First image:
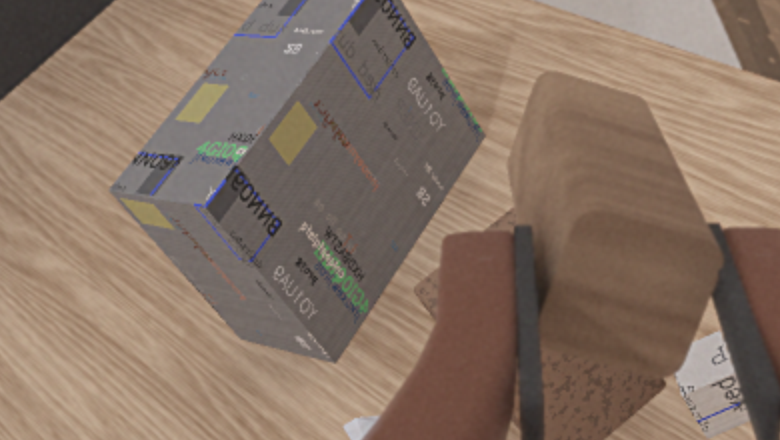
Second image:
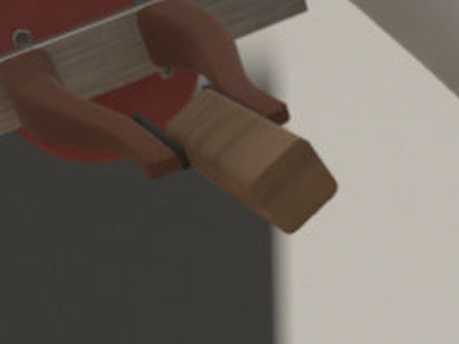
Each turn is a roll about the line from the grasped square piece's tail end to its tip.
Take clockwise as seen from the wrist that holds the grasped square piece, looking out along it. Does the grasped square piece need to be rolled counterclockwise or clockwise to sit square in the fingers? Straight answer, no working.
counterclockwise
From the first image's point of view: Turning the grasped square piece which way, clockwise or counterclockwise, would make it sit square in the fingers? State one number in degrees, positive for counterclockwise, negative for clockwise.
19
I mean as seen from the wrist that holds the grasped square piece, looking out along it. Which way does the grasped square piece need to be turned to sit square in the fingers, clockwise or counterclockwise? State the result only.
counterclockwise
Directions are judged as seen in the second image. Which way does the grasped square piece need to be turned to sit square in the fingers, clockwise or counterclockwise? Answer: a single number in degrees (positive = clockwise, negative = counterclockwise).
19
